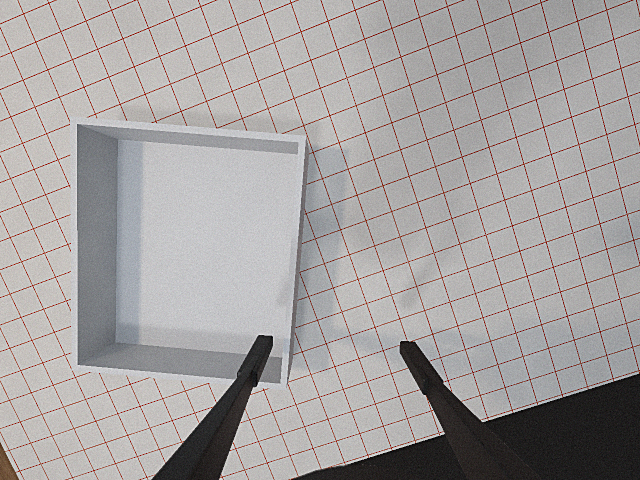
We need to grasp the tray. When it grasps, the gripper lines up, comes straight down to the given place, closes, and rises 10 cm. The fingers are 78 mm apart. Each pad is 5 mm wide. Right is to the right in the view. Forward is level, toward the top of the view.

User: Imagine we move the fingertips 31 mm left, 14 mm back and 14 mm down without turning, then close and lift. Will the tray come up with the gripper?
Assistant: Yes.

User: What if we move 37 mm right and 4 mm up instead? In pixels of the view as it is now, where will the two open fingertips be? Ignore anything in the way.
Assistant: (333, 345) and (464, 350)

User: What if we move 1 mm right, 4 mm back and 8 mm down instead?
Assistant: (277, 340) and (397, 345)
